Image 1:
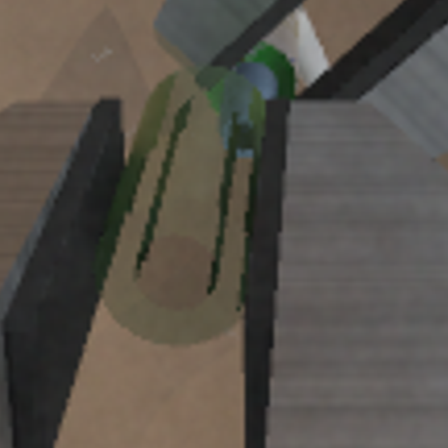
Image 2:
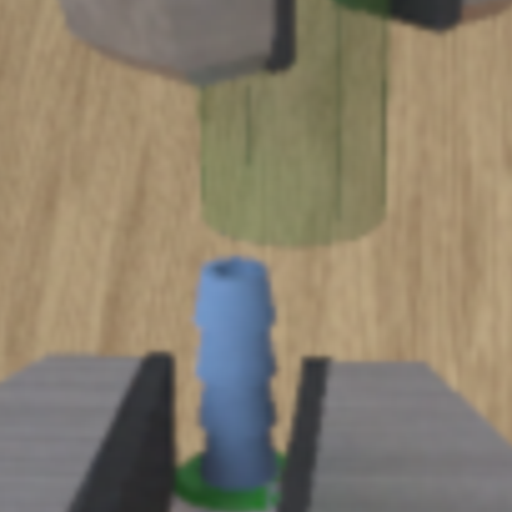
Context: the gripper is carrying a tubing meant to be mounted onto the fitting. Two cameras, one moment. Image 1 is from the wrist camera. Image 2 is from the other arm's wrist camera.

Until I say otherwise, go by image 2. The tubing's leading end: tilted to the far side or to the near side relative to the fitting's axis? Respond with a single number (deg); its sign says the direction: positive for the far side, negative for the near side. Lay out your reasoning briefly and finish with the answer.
Leading end at (294, 217)
10 mm back along its center line: (293, 42)
If it were straight, that would be at (293, 42)
The difference has a component of 0.0 px to the far side
At about 4.77 px/mm, that's 0.0 / 4.77 = 0.0 mm
Its rear end leans asin(0.0 / 10) = 0° that way
So: 0
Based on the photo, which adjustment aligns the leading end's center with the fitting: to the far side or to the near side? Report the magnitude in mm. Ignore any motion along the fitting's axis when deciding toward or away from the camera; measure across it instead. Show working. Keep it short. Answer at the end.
Image 2: leading end at (294, 217), fitting at (234, 268)
Image 1: leading end at (207, 125), fitting at (243, 137)
Let g be the gap along the axis, d the offset away from image 2's camera, and s the offset to the right in image 2
s ≈ 3.4 mm
In image 2 it looks 2.9 mm out along the axis: 0.93 g + 0.37 d - 0.01 s = 2.9
In image 1 it looks -0.5 mm out along the axis: 0.35 g + 0.79 d - 0.5 s = -0.5
Solving: g = 3.1 mm, d = 0.1 mm
So: Near side, 0.1 mm
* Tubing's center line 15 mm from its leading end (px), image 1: (192, 197)
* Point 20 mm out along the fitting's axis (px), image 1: (230, 235)
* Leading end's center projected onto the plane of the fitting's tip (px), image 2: (294, 267)
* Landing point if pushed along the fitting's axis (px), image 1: (209, 113)
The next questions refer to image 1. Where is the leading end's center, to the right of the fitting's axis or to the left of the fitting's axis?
Left
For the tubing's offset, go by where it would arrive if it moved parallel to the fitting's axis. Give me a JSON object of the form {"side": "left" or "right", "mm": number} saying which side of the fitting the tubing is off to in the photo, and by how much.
{"side": "left", "mm": 3.1}
